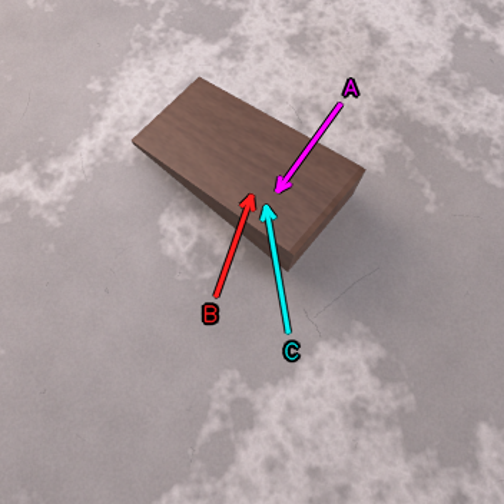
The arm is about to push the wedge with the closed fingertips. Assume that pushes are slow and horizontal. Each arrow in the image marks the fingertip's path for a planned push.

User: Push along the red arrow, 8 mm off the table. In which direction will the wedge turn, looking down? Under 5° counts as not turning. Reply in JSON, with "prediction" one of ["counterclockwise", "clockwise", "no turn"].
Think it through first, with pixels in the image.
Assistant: The push goes from (216, 295) to (251, 196).
In the image, it goes mostly up.
The center of mass is at (260, 176).
The push's line passes through the center of mass.
Pushing up, through the center of mass, slides it with almost no turn.
Answer: {"prediction": "no turn"}
